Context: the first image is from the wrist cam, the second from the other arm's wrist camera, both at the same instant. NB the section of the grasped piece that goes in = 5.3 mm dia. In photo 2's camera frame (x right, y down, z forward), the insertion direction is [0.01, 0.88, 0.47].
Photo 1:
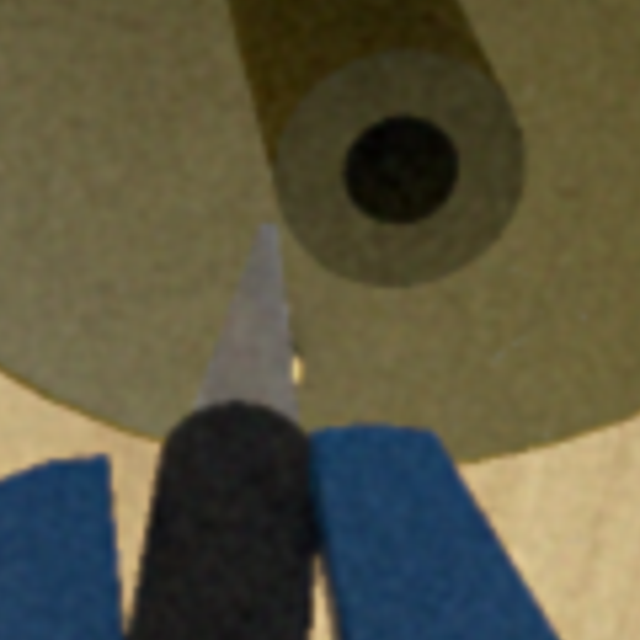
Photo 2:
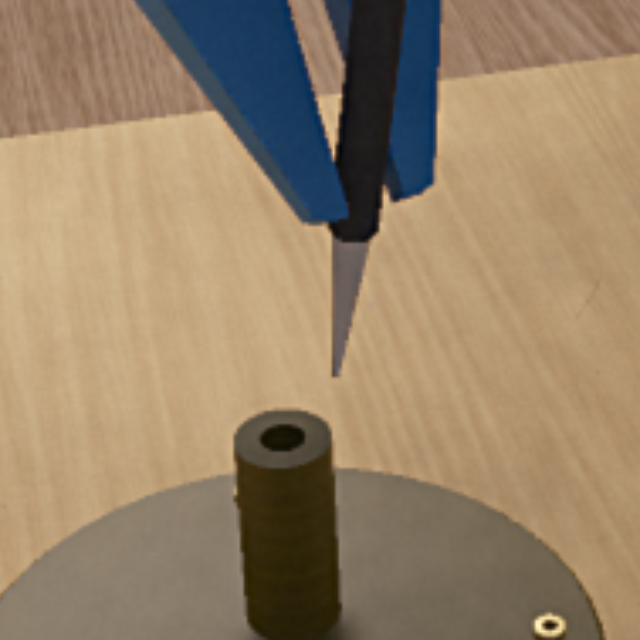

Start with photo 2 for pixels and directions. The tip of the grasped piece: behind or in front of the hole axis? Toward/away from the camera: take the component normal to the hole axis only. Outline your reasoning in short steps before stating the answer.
Photo 2: tip at [335, 375], hole at [282, 437]
Photo 1: tip at [267, 233], hole at [401, 170]
Let g be the gap along the axis, d the offset away from photo 2's camera, and s the offset to the right in photo 2
s ≈ 7.6 mm
In photo 2 it looks 7.8 mm out along the axis: 0.8 g + 0.59 d - 0.01 s = 7.8
In photo 1 it looks -7.2 mm across the axis (right is positive): -0.65 d - 0.76 s = -7.2
Solving: g = 8.2 mm, d = 2.2 mm
Answer: behind
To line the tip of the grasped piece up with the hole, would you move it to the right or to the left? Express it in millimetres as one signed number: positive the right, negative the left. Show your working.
Tip at [335, 375], hole at [282, 437]
Gap along the axis ≈ 8.1 mm
Pushed straight in, it lands at [338, 424]
Its miss has a component of 56.2 px to the right
Scale that way ≈ 7.42 px/mm
Offset = 56.2 / 7.42 = 7.6 mm
Answer: -7.6
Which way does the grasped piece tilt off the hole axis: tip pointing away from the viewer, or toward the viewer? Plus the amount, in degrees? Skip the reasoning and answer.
4 degrees toward
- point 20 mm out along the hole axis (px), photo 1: [468, 351]
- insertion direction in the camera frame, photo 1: [-0.11, -0.23, 0.97]
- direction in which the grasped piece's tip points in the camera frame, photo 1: [0.05, -0.24, 0.97]
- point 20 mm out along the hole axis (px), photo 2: [274, 314]
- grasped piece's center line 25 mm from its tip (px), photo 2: [354, 211]
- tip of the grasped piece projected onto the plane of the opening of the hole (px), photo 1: [251, 166]
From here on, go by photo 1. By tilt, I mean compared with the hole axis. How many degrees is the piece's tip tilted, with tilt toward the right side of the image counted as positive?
9°
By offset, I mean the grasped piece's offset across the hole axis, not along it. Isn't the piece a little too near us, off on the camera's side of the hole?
Yes
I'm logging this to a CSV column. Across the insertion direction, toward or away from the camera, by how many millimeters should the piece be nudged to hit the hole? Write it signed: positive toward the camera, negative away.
-2.8
